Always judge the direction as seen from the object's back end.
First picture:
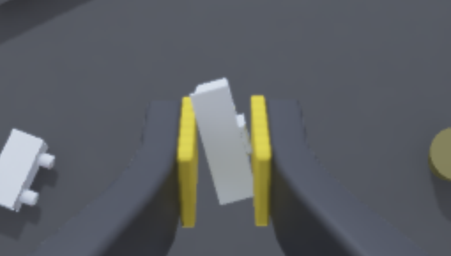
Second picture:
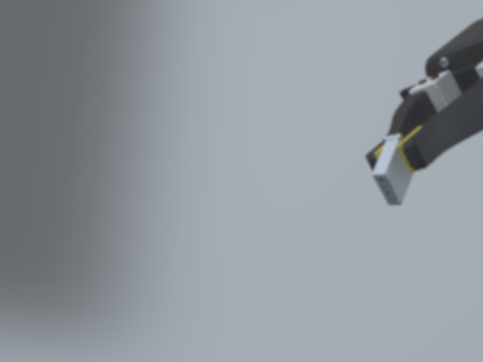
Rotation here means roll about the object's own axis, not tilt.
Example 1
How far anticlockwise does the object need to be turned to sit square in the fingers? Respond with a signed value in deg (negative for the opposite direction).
-15
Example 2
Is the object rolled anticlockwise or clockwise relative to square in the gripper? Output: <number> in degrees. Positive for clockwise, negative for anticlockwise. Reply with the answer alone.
-15
